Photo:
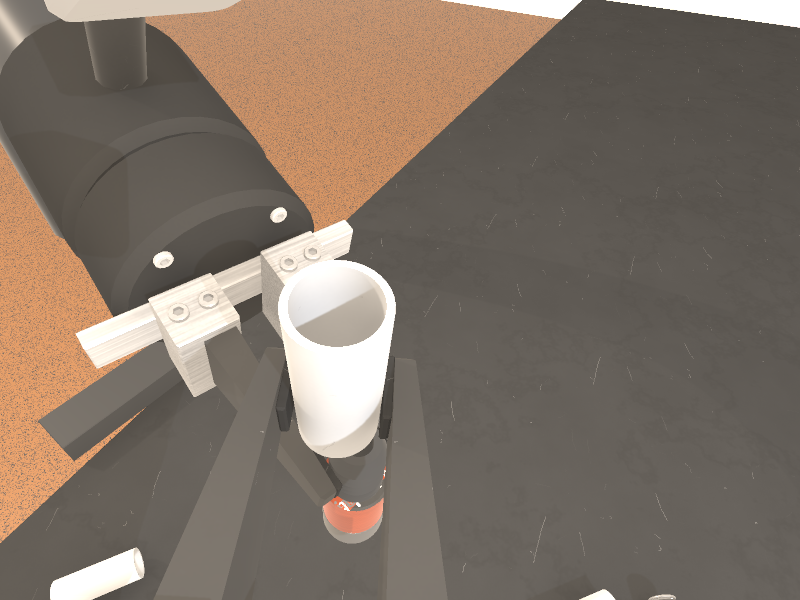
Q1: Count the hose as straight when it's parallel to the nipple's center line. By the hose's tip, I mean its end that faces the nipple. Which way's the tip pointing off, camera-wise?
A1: Away from the camera.
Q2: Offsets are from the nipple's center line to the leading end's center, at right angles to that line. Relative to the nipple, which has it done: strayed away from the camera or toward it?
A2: away
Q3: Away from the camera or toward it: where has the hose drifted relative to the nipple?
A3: Away from it
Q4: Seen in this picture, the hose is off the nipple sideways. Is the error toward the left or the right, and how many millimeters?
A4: Toward the left, 5.1 mm
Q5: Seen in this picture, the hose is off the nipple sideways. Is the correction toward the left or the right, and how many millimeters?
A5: Toward the right, 5.1 mm
